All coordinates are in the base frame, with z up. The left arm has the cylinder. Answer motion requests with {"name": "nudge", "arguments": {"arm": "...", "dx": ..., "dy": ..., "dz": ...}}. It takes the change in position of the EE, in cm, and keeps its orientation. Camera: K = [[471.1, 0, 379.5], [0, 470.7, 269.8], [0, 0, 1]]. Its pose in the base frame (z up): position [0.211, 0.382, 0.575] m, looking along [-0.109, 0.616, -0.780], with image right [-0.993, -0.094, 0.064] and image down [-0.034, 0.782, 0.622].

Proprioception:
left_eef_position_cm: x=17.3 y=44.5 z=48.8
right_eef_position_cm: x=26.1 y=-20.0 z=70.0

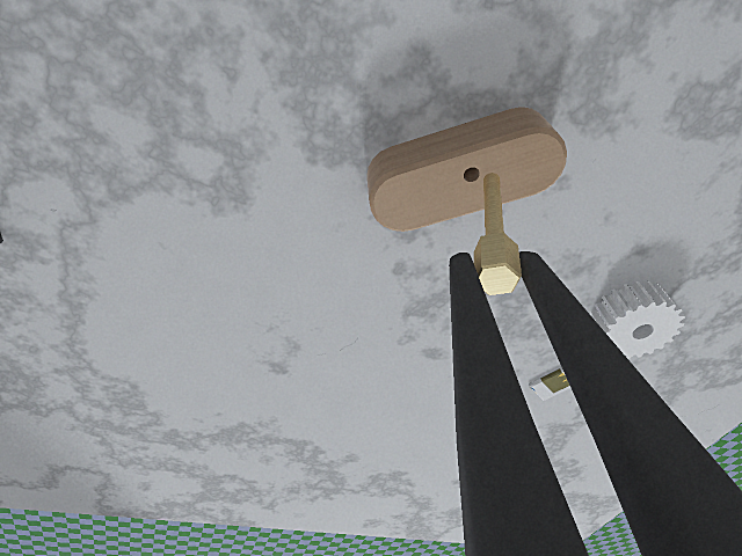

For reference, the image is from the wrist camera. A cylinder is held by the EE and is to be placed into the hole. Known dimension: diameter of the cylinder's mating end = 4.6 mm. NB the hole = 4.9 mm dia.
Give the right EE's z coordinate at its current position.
70.0 cm
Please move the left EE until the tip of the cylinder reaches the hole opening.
{"name": "nudge", "arguments": {"arm": "left", "dx": 0.4, "dy": 0.2, "dz": -0.7}}
